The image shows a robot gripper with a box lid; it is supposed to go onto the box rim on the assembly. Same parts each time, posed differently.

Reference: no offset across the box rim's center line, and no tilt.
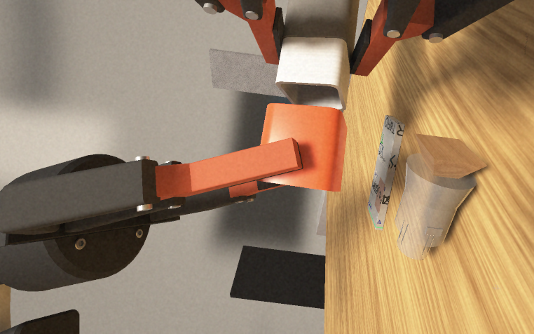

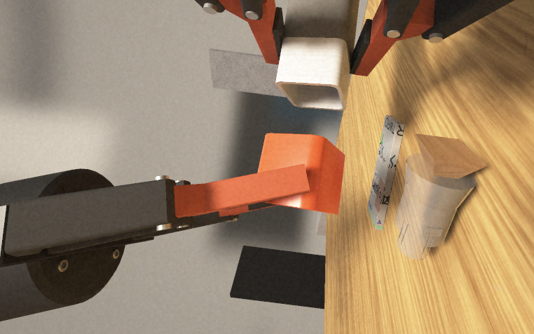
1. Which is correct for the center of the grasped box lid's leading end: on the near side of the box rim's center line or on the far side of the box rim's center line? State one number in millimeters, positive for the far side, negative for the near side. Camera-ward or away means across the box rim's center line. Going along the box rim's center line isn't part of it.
19

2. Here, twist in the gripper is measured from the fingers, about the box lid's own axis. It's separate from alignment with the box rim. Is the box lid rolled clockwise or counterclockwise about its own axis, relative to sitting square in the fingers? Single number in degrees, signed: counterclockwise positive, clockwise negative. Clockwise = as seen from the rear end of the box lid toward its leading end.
23

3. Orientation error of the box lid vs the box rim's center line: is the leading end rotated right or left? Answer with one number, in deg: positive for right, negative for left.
1
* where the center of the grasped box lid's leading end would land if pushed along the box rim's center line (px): x=313, y=107
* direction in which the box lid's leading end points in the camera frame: [0.16, -0.94, 0.30]

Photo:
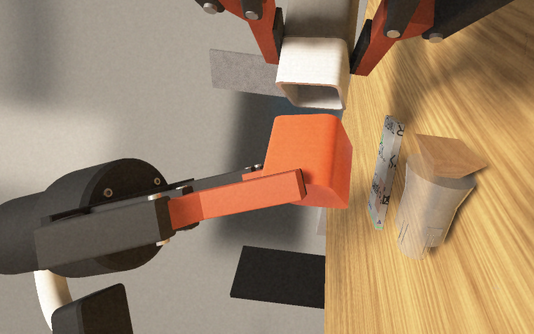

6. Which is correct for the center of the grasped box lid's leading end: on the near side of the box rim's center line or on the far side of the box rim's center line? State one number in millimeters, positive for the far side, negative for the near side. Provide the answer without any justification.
13

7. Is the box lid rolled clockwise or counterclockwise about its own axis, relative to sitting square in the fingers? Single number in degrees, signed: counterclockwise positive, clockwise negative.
8

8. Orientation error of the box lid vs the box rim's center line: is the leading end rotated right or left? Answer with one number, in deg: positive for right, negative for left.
1

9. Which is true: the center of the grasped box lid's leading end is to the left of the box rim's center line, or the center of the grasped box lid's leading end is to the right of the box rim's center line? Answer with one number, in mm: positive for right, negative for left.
4
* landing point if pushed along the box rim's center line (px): x=319, y=106
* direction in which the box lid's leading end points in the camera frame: [0.15, -0.88, 0.45]

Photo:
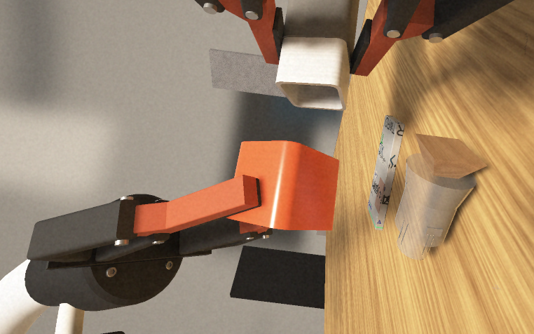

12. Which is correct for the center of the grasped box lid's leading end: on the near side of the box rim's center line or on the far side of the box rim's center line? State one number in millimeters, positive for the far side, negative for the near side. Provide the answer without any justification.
2

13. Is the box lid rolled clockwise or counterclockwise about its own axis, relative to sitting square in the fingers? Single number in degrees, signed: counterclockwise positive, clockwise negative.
3

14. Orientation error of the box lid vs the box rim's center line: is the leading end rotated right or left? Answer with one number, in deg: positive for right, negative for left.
0

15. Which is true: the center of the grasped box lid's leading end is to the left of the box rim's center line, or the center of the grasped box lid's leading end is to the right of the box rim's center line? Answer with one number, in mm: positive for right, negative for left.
-6
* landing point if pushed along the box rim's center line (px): x=301, y=97
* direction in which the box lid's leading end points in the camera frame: [0.13, -0.95, 0.28]

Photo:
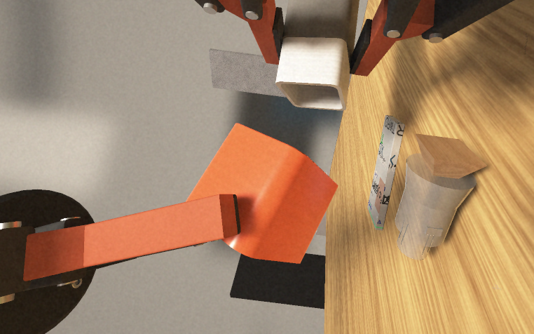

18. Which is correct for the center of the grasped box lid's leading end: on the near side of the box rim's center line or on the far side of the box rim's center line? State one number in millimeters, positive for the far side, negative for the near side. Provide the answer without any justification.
-22

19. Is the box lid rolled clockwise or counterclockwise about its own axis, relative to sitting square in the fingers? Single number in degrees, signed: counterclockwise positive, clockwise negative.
15

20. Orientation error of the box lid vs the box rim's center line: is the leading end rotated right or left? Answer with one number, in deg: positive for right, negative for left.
21

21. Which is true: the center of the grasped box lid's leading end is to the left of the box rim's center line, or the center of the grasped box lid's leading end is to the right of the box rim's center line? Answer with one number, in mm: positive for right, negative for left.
-7
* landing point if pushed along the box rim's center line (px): x=301, y=79
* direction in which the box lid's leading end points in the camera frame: [0.47, -0.84, 0.25]

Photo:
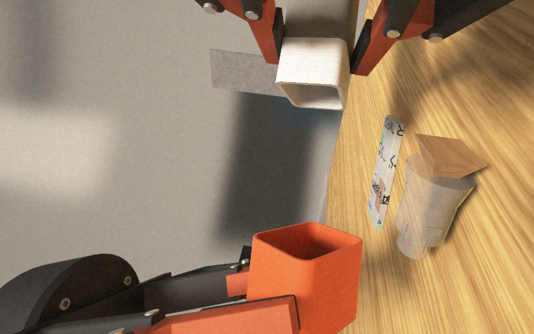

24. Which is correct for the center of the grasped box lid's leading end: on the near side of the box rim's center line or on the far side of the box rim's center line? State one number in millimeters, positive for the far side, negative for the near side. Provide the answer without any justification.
-1

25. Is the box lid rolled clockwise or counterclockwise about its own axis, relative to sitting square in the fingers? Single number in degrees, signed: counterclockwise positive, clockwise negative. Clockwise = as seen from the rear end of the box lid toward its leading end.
29

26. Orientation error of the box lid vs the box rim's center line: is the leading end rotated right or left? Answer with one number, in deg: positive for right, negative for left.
-2

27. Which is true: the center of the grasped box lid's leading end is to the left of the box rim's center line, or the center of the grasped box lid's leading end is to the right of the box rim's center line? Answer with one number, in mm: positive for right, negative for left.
7
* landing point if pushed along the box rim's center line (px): x=327, y=98
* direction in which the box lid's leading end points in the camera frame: [0.10, -0.99, 0.06]
